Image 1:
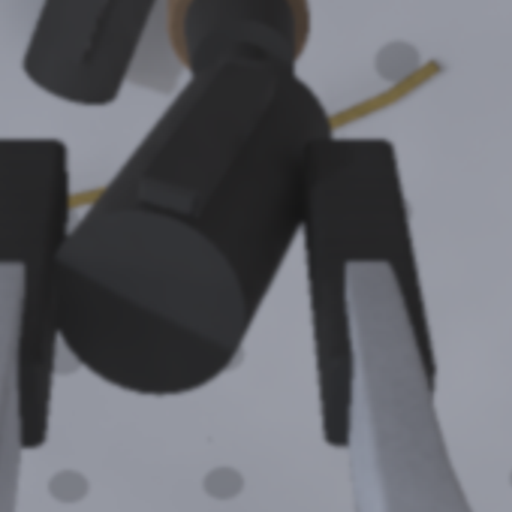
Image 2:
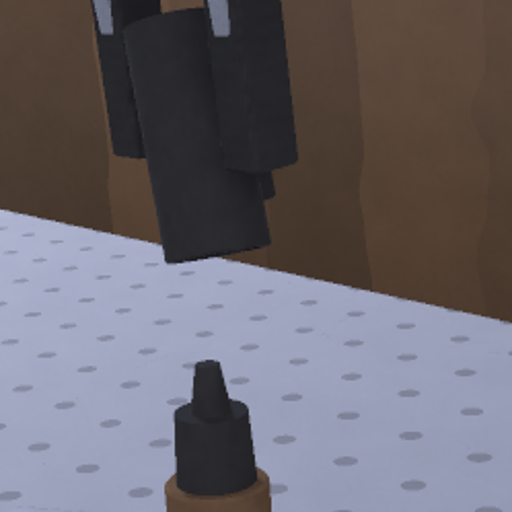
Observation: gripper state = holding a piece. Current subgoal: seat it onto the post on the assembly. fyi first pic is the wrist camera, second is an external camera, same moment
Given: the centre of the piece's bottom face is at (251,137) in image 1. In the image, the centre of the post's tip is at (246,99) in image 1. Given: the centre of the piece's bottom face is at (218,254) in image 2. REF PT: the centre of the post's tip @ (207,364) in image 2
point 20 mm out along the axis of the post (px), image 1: (253,183)
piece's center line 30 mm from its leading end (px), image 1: (173,260)
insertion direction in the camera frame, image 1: [-0.04, -0.45, 0.89]
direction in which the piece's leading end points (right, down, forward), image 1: [0.24, -0.36, 0.90]
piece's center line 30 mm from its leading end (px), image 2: (185,75)
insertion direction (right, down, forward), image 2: [0.08, 0.96, 0.28]
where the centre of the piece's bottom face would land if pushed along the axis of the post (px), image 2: (226,357)
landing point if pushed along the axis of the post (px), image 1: (244,65)
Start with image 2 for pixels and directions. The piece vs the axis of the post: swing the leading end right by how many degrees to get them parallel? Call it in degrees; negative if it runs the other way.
-6
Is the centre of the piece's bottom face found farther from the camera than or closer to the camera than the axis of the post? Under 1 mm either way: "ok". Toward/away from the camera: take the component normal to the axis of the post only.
farther
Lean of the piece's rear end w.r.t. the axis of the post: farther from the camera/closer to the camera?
farther
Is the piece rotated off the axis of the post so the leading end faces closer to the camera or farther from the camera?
closer
